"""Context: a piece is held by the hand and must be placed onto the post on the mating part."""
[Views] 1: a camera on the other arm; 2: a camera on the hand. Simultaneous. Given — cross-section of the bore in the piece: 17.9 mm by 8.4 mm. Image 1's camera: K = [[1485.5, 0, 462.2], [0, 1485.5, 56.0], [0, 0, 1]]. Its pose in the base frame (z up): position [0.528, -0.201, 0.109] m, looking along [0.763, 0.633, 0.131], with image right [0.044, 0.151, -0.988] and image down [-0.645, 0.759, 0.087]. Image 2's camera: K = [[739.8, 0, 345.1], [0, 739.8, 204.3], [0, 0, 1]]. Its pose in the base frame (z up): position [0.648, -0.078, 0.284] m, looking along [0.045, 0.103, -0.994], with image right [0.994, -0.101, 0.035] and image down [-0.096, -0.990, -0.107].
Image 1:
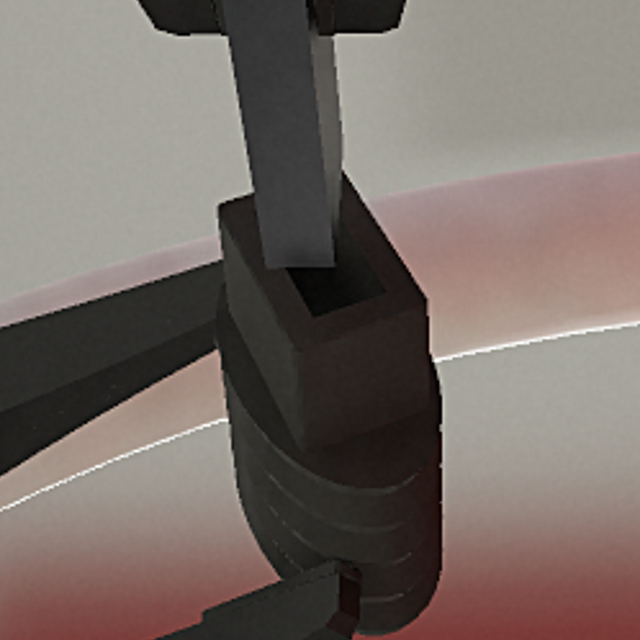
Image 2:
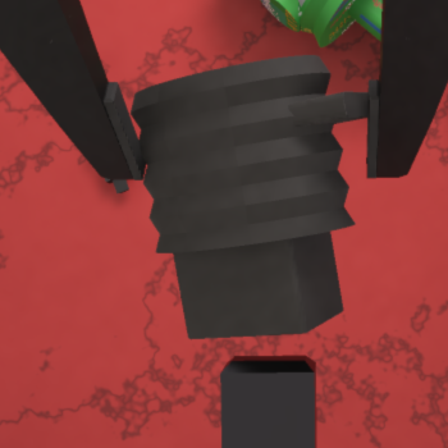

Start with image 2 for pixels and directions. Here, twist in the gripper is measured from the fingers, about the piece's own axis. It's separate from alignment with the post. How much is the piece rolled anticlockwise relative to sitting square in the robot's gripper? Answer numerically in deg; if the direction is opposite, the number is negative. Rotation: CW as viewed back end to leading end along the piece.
-26
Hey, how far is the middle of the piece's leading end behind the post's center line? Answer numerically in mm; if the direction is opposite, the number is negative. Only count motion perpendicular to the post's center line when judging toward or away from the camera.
0.8
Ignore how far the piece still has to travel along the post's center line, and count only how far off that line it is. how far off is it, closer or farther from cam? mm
farther, 0.8 mm
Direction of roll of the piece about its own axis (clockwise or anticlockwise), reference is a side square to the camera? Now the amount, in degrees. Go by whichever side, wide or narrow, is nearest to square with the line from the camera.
34° clockwise
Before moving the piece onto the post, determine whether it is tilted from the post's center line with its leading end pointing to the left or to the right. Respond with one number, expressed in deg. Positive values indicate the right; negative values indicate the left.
9
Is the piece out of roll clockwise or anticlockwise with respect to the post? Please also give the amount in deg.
26° clockwise
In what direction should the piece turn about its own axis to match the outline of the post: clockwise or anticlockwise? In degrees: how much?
26° anticlockwise
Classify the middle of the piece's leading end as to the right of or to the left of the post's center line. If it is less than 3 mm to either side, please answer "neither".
neither
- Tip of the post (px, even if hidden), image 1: (307,214)
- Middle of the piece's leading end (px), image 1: (318,251)
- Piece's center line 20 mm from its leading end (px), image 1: (327,376)
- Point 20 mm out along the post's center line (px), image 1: (321,323)
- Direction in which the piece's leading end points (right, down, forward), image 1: [0.01, -0.81, -0.59]
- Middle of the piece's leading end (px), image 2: (266,325)
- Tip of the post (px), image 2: (269,358)
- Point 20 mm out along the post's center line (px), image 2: (267,248)
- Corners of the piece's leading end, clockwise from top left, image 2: (185,340), (234,317), (346,310), (305,334)
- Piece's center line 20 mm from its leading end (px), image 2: (248,217)
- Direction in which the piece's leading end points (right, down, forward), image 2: [0.16, 0.99, 0.06]
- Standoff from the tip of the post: 5.8 mm
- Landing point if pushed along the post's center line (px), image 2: (267,356)
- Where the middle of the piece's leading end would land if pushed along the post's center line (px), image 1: (314,218)
